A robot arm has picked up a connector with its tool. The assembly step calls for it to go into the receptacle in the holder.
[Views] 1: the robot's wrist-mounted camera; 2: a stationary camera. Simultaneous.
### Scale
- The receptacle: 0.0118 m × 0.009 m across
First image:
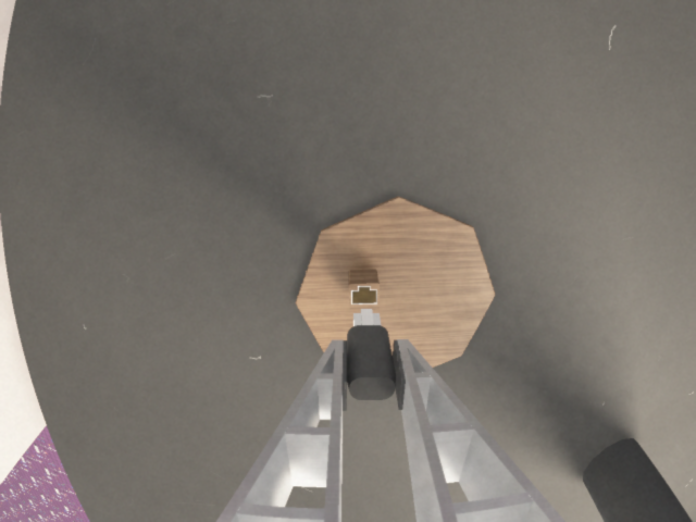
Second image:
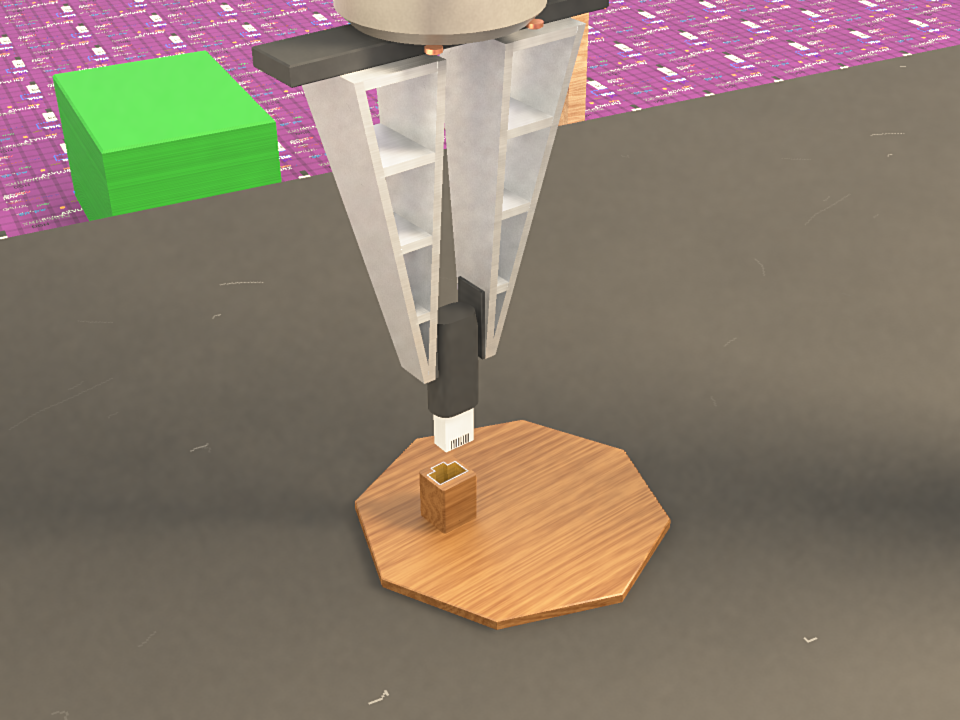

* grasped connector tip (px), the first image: [366, 319]
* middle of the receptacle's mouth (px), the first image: [364, 297]
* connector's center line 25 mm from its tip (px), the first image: [368, 349]
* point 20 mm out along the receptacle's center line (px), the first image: [366, 316]
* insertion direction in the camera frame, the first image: [0.00, -0.34, 0.94]
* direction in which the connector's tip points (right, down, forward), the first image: [0.00, -0.34, 0.94]
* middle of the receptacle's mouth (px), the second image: [447, 473]
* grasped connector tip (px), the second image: [454, 442]
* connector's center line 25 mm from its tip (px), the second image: [452, 380]
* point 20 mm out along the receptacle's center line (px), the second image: [446, 425]
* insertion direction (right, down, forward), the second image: [0.01, 0.84, 0.53]
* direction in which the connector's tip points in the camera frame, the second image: [0.01, 0.84, 0.53]
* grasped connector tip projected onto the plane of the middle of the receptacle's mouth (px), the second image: [454, 478]
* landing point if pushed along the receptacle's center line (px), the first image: [364, 304]
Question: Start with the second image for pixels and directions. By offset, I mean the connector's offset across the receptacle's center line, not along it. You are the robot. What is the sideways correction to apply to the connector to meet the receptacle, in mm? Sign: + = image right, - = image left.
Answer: -2.5 mm
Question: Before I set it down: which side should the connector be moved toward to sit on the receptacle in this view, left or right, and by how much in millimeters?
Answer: Left, 2.5 millimeters
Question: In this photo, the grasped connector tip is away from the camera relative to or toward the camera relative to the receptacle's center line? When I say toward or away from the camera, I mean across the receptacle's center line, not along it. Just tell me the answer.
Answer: toward
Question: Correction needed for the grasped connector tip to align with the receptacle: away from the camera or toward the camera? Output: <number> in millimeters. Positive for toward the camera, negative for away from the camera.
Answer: -3.0
